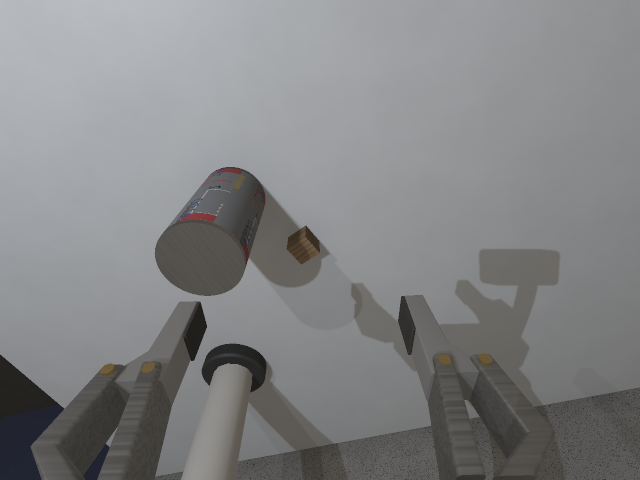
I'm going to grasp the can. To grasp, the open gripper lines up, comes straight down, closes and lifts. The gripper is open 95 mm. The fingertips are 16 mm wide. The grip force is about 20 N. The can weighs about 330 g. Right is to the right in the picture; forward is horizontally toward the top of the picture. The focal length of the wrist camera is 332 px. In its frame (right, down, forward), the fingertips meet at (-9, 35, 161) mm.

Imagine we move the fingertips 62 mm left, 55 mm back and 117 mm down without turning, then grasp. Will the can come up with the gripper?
No
